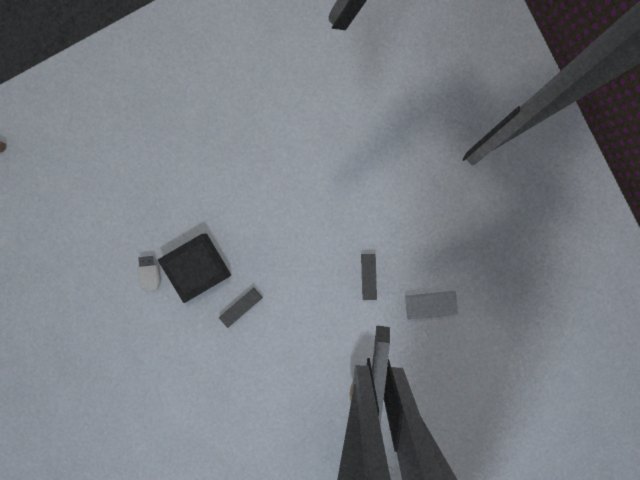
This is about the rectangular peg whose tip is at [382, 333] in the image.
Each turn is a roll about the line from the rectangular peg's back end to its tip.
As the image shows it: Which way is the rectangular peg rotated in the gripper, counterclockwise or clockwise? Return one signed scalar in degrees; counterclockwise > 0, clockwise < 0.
-9
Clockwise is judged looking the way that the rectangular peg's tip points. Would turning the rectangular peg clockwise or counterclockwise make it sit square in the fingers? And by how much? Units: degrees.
clockwise, 9°
